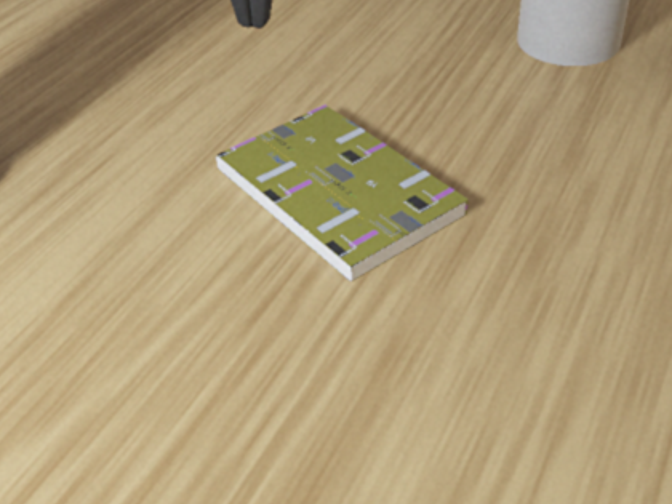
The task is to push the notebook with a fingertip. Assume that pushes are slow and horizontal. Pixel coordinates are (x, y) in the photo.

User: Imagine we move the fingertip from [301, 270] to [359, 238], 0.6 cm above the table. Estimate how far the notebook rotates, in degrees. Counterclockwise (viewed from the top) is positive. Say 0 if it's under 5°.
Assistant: 14
